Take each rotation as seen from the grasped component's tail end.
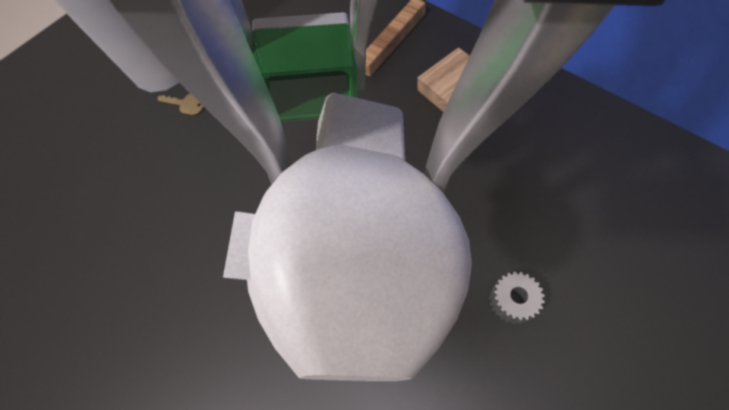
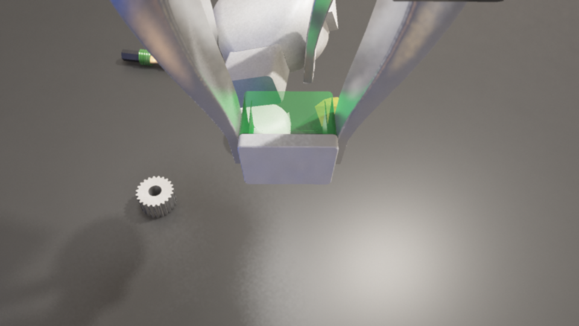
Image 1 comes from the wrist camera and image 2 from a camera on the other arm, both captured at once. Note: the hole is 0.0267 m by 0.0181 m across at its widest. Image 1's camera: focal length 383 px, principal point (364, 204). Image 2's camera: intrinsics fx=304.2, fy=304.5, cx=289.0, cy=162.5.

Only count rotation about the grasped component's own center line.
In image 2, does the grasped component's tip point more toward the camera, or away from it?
Toward
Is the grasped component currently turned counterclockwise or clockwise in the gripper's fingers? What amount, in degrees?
Clockwise, 17 degrees
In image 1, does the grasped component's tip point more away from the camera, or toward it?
Away
